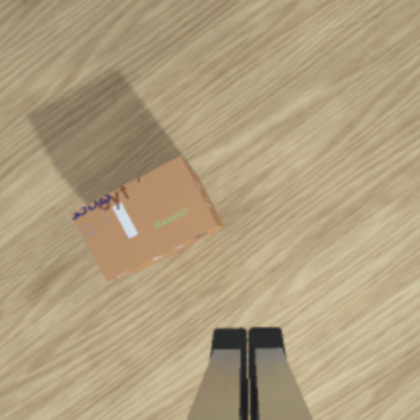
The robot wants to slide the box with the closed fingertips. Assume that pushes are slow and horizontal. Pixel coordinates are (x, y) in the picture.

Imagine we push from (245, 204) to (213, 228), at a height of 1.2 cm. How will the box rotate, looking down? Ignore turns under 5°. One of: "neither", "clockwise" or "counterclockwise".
clockwise
